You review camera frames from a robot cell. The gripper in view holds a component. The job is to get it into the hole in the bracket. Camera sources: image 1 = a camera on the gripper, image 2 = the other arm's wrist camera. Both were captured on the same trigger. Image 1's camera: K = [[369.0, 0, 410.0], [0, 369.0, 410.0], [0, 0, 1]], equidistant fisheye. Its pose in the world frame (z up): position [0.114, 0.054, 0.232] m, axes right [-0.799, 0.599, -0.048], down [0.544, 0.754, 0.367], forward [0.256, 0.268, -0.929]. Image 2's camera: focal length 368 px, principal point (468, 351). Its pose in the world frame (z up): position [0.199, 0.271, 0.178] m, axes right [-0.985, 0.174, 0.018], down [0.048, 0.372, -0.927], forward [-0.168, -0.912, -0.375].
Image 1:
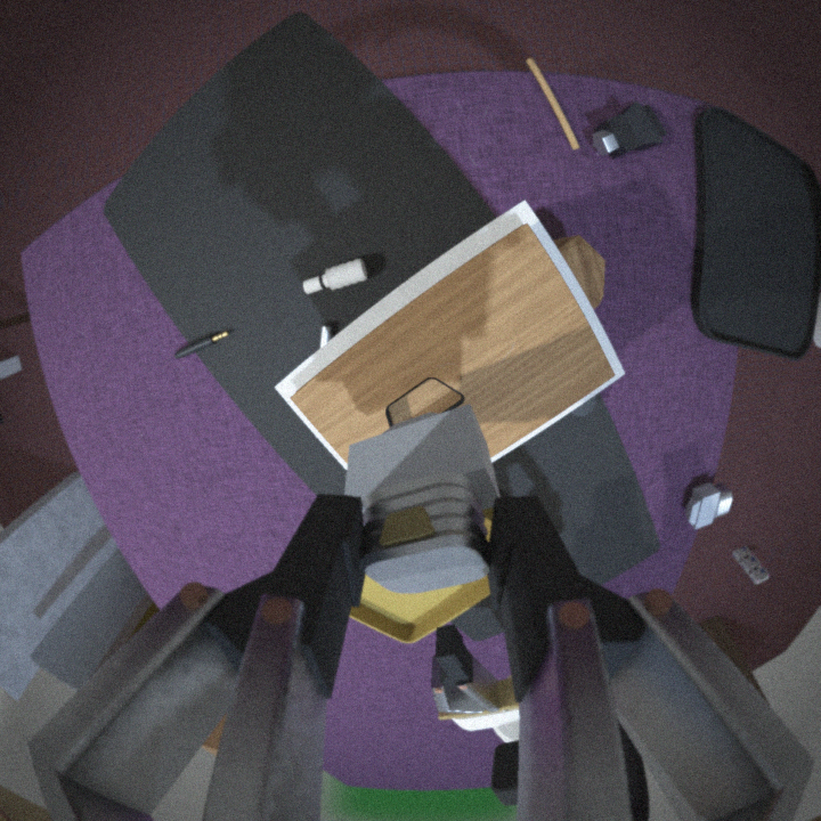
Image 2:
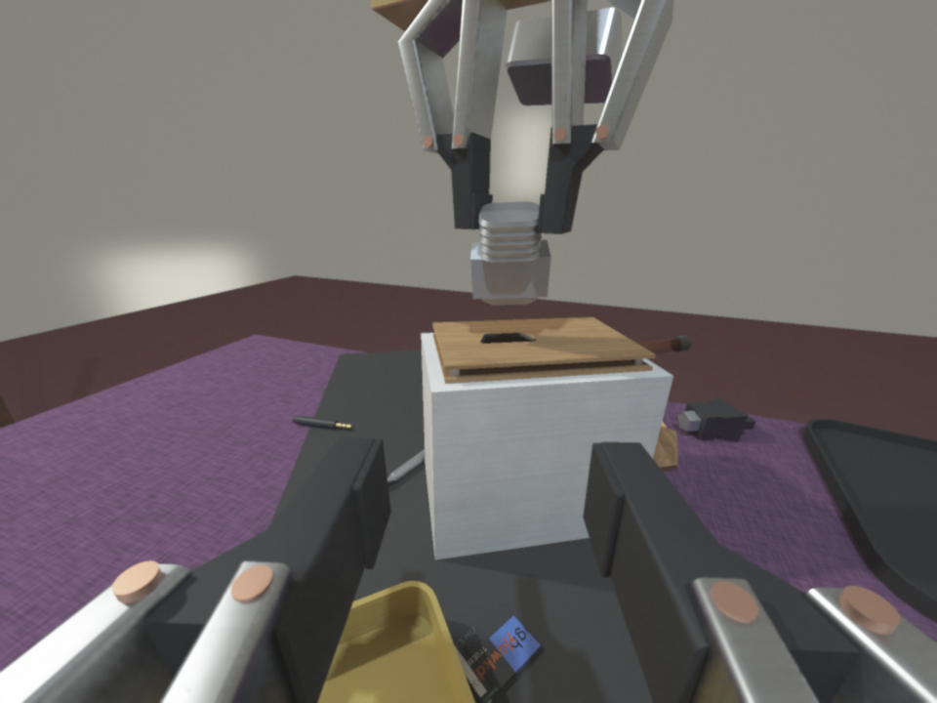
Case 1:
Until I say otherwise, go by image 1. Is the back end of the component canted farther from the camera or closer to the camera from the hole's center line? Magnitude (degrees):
farther, 20 degrees
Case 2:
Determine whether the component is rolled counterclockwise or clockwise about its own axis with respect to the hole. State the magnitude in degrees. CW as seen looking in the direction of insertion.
clockwise, 13 degrees
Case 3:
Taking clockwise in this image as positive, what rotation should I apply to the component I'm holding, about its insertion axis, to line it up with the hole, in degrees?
-13°
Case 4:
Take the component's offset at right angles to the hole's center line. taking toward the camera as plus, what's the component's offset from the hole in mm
+2 mm
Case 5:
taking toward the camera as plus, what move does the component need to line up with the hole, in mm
-2 mm
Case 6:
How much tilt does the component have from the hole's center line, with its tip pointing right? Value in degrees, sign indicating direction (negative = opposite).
-6
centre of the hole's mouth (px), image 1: (419, 408)
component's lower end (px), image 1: (417, 427)
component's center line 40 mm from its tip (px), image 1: (426, 548)
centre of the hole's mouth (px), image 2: (506, 337)
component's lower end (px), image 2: (509, 300)
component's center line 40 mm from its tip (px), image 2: (510, 225)
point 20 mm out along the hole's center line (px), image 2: (508, 301)
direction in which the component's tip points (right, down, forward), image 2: [0.06, 0.74, 0.67]
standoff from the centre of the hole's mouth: 20 mm
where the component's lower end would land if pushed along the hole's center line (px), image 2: (506, 336)
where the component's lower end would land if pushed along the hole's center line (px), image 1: (419, 403)
